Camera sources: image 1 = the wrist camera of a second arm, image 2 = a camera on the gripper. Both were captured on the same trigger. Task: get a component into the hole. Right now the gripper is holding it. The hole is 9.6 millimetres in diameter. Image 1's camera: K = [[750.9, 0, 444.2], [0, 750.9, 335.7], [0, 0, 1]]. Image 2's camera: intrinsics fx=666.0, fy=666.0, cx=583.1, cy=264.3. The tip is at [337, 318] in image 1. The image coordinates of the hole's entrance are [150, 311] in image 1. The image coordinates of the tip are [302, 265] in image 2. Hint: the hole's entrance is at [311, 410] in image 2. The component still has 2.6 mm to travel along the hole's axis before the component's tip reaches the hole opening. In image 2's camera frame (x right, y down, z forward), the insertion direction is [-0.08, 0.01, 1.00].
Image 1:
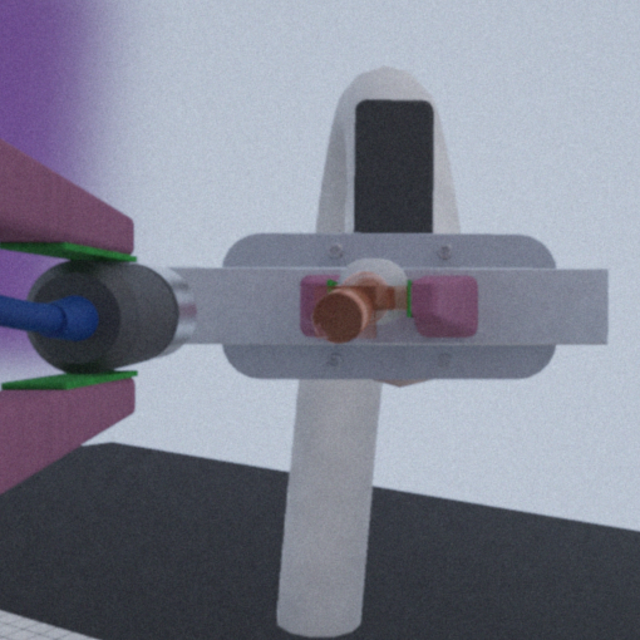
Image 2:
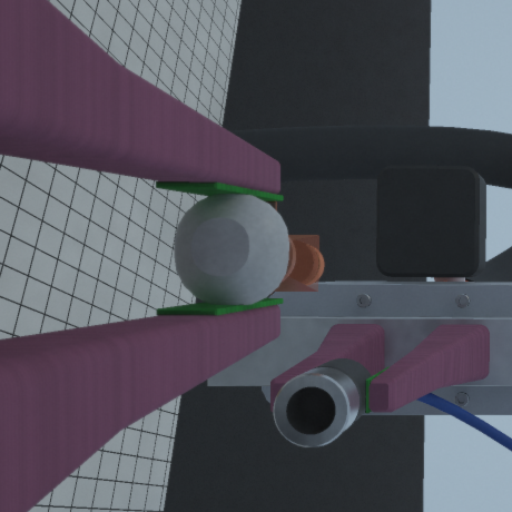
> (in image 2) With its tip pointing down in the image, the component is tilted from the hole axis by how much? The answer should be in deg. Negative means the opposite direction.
1
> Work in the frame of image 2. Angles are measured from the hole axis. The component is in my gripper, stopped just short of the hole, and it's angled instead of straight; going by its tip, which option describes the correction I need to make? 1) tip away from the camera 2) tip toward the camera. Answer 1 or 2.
2
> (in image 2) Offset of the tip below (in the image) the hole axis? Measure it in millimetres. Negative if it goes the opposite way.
-28.0
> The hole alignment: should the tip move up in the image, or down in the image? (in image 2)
down
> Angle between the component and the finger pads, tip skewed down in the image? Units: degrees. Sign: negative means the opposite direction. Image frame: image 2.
4
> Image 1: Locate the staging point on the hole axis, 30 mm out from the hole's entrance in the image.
[209, 305]
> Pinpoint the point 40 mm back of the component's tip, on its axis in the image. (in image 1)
[372, 291]
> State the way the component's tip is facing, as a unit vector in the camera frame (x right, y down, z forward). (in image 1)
[-0.05, 0.17, -0.98]
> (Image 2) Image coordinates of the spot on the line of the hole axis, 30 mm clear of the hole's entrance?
[248, 452]
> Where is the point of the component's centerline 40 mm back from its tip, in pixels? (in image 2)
[234, 249]
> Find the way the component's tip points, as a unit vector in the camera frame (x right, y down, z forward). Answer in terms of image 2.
[-0.18, 0.05, 0.98]
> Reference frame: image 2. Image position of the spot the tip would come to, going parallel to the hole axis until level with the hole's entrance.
[306, 265]
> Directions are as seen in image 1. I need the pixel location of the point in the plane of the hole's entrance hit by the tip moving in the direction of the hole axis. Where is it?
[334, 319]
